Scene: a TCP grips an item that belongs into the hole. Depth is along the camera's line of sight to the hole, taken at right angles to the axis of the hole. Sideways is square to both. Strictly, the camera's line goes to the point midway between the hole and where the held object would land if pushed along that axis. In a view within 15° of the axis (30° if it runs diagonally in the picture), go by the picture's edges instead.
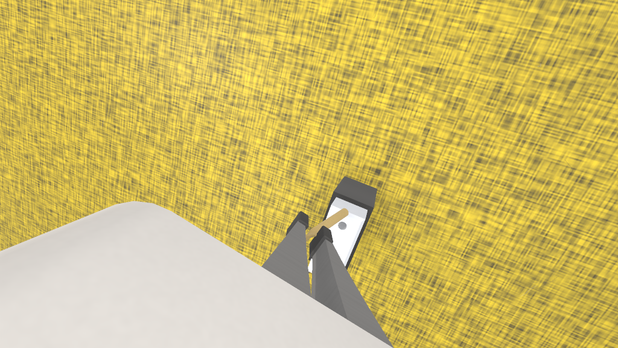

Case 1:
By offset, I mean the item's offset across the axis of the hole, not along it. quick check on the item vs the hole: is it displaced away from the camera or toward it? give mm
toward the camera, 10 mm
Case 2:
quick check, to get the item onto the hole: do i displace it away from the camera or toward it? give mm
away from the camera, 10 mm
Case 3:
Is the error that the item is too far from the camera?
No
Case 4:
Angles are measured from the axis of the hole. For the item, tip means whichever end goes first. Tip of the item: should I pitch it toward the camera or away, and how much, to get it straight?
Away, 11.4°
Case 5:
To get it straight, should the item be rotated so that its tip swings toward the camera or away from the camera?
Away from the camera
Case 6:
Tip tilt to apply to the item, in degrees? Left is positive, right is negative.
+18.8°
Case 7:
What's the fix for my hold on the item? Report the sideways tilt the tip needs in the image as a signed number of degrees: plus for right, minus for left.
-18.8°
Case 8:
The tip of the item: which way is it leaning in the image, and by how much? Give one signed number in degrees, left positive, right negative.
-18.8°
